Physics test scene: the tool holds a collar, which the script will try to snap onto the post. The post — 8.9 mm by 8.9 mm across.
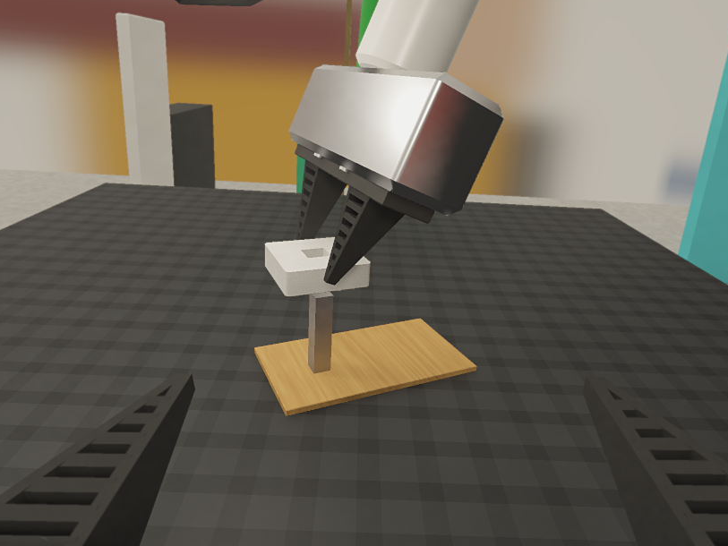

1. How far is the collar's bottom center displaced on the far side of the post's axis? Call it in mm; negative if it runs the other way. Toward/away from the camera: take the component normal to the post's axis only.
0.9

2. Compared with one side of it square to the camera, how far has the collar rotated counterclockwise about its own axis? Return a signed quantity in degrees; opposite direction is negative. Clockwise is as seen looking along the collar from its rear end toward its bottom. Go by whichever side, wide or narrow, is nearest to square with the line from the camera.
19

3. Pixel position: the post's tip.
(321, 293)

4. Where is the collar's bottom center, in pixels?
(315, 275)

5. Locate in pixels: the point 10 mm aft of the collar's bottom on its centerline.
(315, 255)

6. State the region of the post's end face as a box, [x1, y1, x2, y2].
[309, 288, 333, 298]

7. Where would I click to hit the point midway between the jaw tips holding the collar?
(313, 265)

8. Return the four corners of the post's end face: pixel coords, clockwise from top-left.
(309, 290), (326, 288), (333, 295), (315, 298)

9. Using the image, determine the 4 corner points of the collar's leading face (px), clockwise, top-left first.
(264, 265), (339, 257), (370, 286), (285, 297)

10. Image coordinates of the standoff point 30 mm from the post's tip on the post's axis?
(323, 234)

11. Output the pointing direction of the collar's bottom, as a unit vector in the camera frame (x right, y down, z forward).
[-0.06, 0.95, 0.30]

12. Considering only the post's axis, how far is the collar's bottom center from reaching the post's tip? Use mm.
8.8 mm

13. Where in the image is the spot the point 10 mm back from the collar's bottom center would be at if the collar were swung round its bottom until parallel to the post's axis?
(315, 255)

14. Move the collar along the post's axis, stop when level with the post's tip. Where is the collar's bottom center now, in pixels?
(314, 292)
